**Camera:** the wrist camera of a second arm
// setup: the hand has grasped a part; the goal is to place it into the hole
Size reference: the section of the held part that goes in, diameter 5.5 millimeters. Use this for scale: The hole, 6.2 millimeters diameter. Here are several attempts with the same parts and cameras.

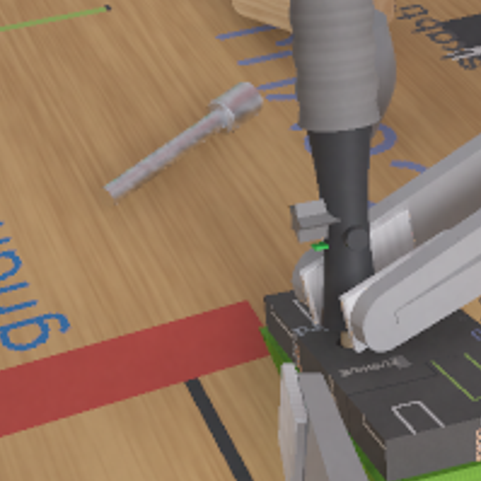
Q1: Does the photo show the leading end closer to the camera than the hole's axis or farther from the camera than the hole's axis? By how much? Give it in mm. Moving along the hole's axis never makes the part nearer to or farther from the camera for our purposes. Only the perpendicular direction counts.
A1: Closer, 1.0 mm
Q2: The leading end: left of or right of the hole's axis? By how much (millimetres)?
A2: Right, 0.7 mm
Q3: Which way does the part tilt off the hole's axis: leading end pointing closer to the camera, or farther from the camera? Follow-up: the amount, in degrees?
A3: 0 degrees
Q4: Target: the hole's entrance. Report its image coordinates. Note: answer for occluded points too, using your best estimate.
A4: (350, 341)
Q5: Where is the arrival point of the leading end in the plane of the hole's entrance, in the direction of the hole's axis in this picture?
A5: (353, 343)
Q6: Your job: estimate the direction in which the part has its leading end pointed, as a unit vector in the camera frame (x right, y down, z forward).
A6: [0.10, 0.90, 0.43]

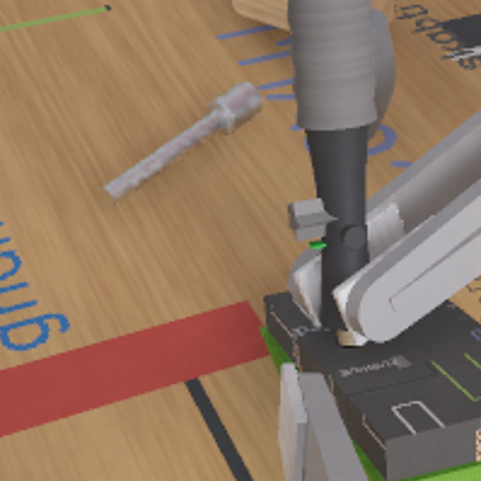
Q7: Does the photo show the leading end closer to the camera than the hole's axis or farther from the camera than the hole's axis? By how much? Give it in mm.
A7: 0.0 mm
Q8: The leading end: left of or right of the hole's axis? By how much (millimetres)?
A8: Right, 0.1 mm
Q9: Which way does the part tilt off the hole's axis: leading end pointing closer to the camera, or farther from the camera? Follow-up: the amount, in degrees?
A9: 0 degrees
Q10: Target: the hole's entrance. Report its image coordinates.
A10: (350, 341)
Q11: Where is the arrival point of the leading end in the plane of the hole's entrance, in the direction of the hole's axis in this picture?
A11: (351, 341)
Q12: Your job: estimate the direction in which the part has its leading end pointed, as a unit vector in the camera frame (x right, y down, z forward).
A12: [0.10, 0.90, 0.43]

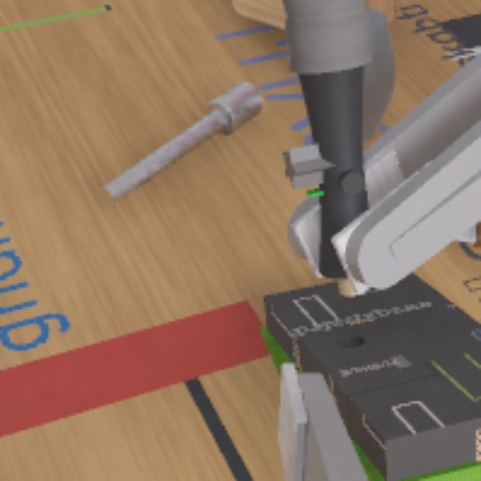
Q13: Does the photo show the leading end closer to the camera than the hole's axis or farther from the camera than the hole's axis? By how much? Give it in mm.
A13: Farther, 2.6 mm
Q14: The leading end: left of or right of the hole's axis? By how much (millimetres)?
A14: Right, 1.1 mm
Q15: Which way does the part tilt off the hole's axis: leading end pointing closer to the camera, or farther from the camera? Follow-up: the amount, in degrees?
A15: Farther, 1 degree
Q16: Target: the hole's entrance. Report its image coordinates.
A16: (350, 341)
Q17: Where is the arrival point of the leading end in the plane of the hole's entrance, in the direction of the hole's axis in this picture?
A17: (355, 336)
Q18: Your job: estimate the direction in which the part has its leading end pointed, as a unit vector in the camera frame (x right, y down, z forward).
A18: [0.13, 0.89, 0.43]

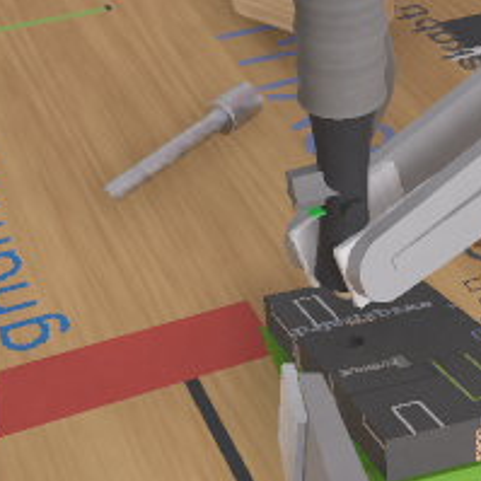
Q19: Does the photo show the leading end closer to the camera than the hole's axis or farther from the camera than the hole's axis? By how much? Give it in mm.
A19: Farther, 1.8 mm
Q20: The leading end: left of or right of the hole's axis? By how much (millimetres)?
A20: Left, 0.2 mm
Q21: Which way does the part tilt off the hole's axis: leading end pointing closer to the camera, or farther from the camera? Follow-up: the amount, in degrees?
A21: Farther, 21 degrees
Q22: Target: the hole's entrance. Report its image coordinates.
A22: (350, 341)
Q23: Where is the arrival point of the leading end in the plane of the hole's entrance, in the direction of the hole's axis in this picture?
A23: (349, 338)
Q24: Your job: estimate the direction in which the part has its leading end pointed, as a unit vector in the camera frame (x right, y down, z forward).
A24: [0.08, 0.69, 0.72]
